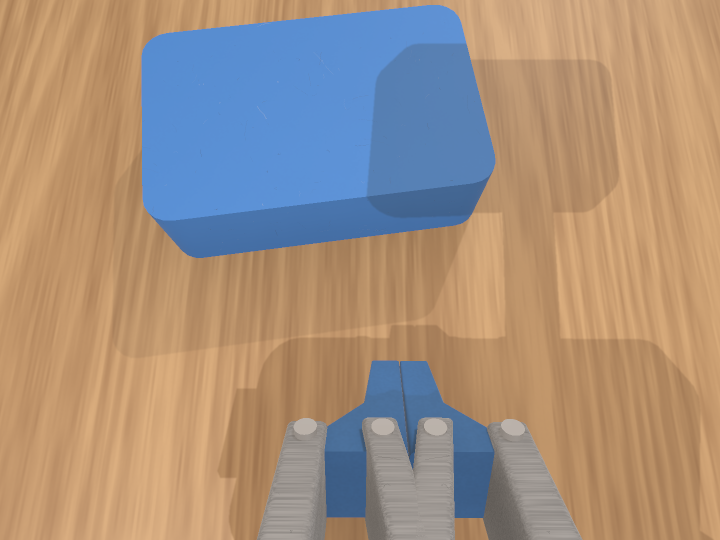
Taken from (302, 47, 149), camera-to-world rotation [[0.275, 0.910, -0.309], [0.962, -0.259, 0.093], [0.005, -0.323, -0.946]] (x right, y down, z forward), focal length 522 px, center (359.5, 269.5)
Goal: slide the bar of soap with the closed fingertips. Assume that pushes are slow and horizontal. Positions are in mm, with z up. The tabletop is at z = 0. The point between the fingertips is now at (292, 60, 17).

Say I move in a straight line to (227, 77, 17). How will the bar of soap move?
It slides, and turns counterclockwise by about 20° (seen from above).

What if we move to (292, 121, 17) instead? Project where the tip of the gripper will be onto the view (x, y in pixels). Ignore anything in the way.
(621, 325)
